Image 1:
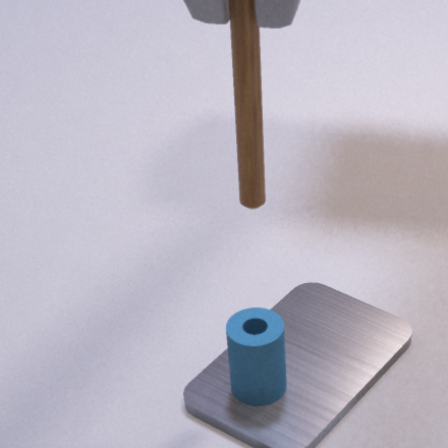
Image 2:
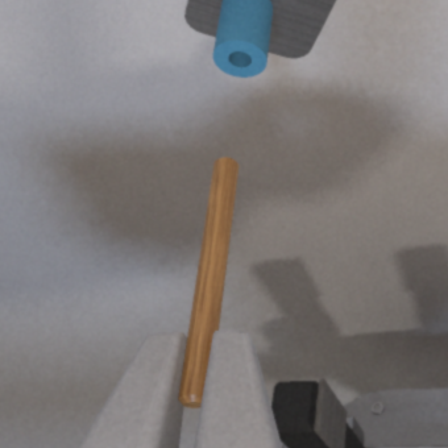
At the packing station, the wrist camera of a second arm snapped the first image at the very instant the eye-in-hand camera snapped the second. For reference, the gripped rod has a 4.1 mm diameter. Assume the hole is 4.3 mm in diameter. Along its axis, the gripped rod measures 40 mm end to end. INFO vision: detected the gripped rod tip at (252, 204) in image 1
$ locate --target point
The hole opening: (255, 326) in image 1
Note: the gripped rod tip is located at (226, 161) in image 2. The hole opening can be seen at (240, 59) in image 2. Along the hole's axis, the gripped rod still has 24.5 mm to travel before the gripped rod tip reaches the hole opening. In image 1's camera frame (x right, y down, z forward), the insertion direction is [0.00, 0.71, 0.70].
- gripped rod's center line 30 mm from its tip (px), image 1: (244, 22)
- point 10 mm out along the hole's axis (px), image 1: (252, 280)
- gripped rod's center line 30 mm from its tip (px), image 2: (203, 334)
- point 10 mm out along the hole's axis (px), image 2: (234, 100)
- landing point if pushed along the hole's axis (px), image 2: (242, 54)
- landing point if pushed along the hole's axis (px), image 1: (260, 322)
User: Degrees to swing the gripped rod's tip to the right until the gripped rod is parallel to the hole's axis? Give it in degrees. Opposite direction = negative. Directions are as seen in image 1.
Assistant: +1
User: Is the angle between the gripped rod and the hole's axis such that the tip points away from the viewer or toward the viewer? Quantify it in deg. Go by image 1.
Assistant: toward, 1°
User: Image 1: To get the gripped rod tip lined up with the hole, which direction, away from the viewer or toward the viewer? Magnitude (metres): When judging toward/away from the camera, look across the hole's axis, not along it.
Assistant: toward, 0.0010 m
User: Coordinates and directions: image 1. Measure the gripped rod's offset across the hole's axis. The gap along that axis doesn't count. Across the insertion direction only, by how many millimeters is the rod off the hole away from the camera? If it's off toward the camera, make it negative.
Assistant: +1.0 mm
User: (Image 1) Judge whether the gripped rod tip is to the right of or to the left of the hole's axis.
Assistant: right
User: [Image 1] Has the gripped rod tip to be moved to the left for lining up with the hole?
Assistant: yes
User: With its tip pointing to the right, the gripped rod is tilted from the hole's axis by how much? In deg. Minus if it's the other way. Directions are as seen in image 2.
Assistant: 0
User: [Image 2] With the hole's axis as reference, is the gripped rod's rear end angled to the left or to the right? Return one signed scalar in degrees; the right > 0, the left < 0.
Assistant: 0
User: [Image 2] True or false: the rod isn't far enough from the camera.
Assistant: True
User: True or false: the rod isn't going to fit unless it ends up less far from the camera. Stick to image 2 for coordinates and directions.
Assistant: False
